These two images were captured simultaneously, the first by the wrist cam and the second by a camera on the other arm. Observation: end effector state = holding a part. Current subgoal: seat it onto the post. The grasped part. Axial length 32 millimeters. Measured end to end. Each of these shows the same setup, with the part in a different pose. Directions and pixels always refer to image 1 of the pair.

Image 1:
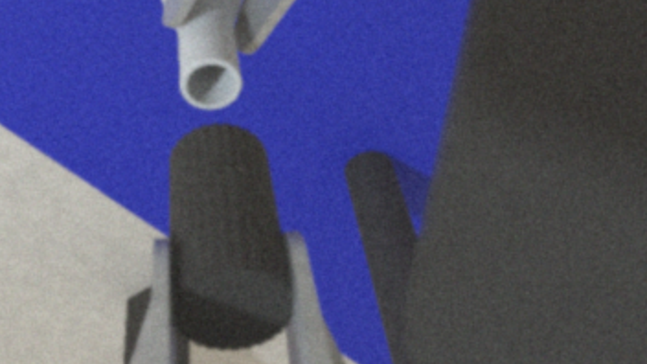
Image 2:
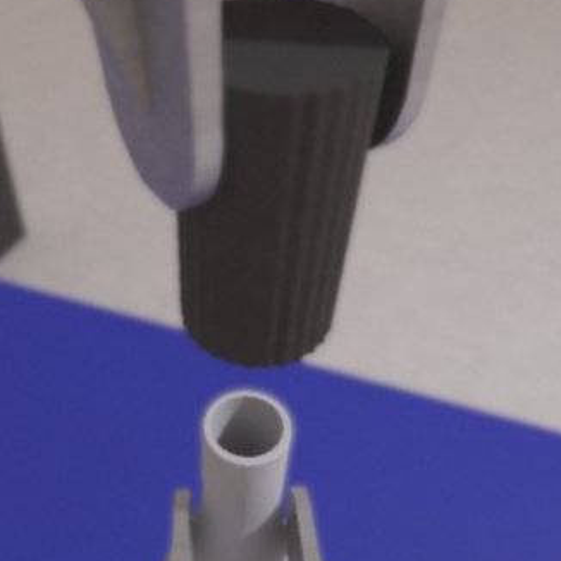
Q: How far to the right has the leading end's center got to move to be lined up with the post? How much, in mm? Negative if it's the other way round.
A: 0.0
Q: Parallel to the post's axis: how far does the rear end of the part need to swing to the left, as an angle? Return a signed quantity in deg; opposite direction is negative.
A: 0
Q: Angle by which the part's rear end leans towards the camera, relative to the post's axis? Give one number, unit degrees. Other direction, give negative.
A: 0
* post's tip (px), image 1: (211, 85)
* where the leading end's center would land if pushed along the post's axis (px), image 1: (211, 85)
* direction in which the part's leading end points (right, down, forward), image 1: [-0.04, -0.52, 0.86]

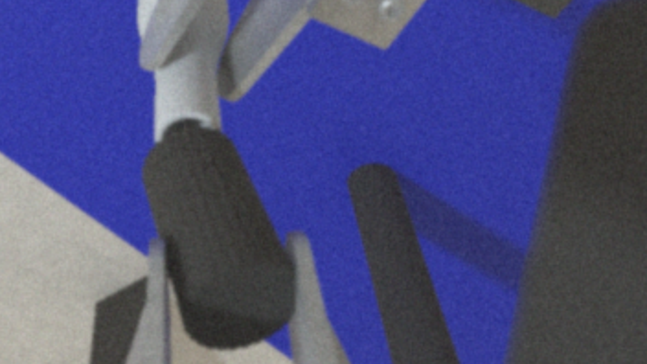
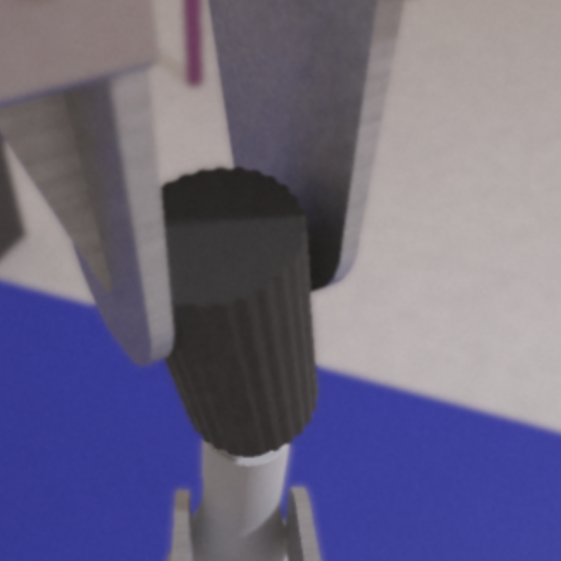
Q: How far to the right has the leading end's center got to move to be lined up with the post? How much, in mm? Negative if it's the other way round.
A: -0.1
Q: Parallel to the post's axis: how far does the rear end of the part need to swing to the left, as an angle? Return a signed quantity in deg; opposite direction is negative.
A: +12
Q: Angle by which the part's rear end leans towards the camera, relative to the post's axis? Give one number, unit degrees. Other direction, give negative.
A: +1
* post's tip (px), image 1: (188, 139)
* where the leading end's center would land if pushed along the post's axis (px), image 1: (189, 137)
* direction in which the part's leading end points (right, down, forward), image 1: [-0.24, -0.48, 0.84]

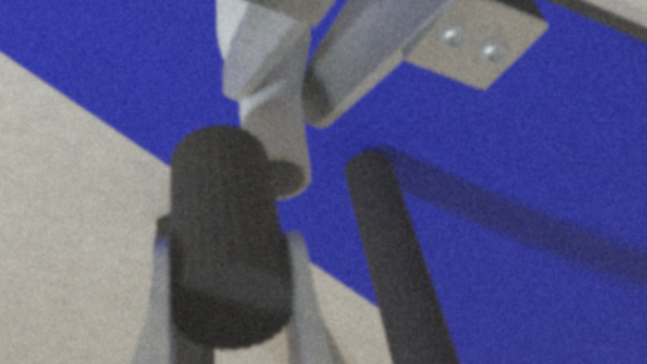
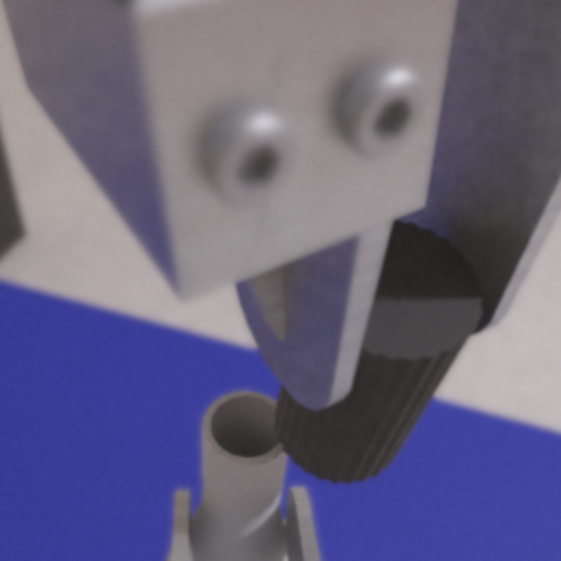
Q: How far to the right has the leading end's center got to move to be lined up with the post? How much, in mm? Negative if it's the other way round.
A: +10.3
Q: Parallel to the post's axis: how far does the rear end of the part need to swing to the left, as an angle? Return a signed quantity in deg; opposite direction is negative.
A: +3
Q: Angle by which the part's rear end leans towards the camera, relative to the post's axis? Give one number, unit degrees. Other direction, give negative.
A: +8
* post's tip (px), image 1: (276, 178)
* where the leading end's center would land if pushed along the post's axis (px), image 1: (219, 154)
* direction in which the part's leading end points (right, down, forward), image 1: [-0.03, -0.50, 0.87]

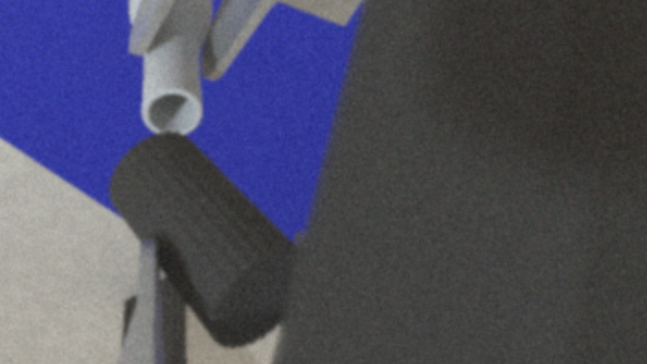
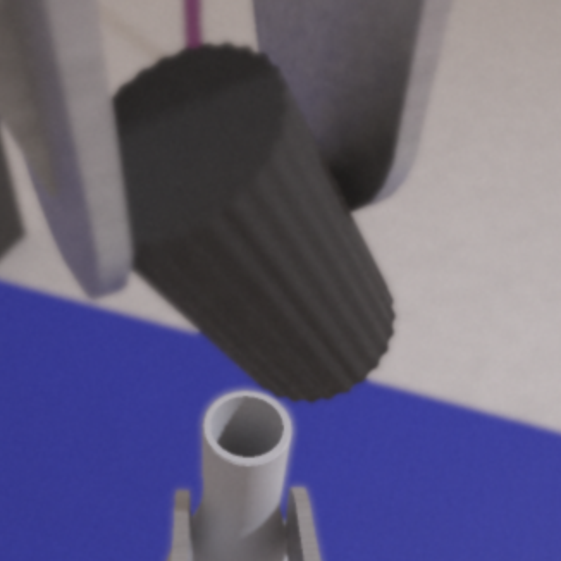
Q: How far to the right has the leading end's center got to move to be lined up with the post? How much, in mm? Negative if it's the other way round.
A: +3.5
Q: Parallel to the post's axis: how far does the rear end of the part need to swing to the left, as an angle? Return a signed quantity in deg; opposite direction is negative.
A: +30
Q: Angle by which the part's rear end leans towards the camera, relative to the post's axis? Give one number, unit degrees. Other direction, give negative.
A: +2
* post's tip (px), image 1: (172, 113)
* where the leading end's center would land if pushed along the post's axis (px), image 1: (155, 87)
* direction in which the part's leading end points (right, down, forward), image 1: [-0.53, -0.43, 0.73]

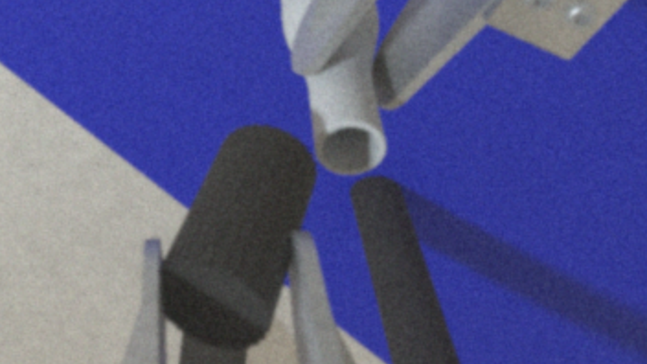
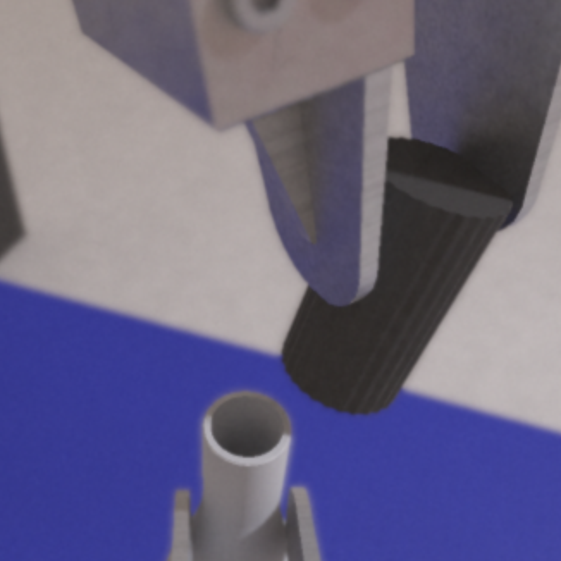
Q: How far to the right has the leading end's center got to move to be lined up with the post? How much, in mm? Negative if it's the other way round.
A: +14.7
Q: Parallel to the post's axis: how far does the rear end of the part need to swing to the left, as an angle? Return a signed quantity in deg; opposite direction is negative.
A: -15
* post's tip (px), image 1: (350, 149)
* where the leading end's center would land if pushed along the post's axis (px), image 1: (267, 147)
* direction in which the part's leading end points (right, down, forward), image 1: [0.34, -0.50, 0.79]

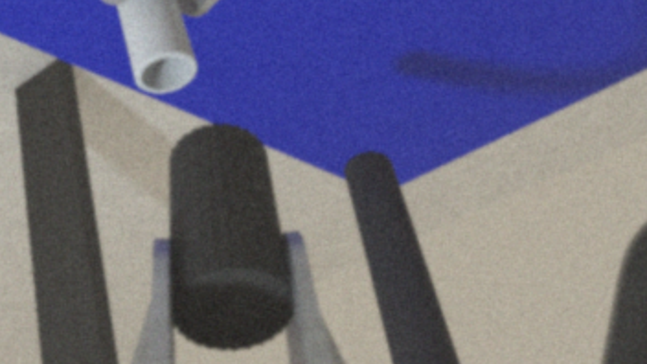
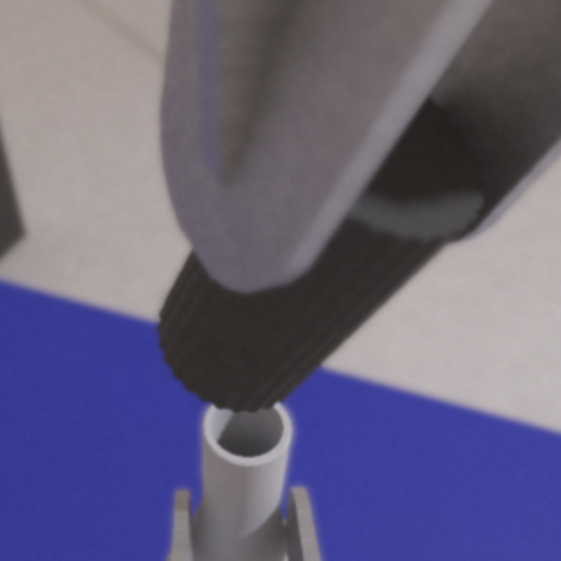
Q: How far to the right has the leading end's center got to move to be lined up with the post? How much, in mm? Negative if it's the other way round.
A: -4.7
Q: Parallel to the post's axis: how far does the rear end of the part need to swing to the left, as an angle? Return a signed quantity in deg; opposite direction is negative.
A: -8
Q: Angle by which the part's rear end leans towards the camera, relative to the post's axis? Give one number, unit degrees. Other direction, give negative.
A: +20
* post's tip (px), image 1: (166, 73)
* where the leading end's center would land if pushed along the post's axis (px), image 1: (187, 62)
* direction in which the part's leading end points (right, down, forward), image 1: [-0.04, -0.52, 0.86]
